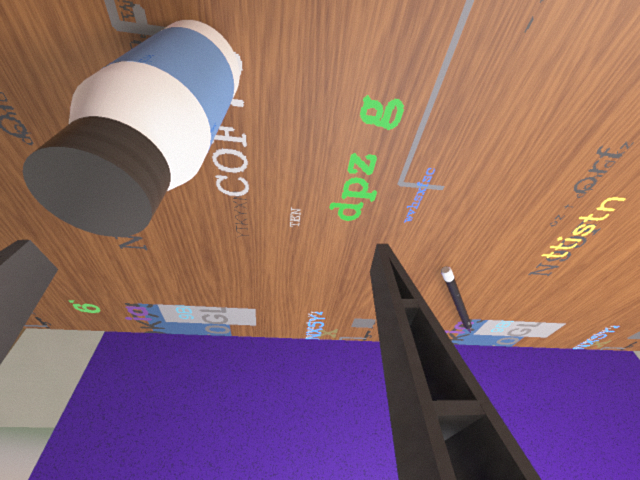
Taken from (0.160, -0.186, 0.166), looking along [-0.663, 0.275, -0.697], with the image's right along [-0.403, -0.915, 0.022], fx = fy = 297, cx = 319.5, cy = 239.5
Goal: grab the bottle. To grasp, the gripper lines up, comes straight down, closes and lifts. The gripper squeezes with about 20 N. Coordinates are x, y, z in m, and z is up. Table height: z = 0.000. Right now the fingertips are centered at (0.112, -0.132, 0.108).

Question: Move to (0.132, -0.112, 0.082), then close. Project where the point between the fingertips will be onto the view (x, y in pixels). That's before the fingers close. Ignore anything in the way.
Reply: (141, 178)

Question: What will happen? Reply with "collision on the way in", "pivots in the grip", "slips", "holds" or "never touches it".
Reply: holds

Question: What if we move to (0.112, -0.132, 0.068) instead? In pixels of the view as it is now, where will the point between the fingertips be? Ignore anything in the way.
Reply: (236, 179)

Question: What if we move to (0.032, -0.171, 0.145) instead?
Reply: (427, 443)

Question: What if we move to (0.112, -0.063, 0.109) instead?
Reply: (52, 313)

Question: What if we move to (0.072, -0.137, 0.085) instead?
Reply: (293, 268)

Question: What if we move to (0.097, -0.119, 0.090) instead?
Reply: (219, 254)

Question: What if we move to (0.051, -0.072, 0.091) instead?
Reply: (201, 334)

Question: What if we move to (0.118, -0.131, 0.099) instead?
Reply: (201, 225)

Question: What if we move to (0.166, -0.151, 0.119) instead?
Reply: (42, 36)
